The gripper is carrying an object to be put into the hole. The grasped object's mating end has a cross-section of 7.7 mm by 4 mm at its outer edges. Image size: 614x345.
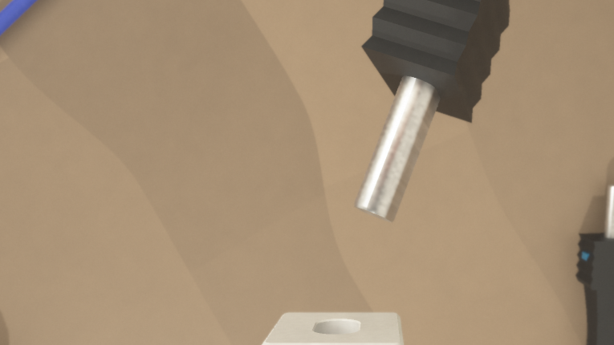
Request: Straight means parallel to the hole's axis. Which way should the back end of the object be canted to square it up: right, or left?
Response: It should be canted left.
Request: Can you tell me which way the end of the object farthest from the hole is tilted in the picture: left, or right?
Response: Right
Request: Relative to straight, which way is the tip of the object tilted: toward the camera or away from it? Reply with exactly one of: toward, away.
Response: toward
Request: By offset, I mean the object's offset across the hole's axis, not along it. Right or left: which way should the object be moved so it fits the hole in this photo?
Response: left
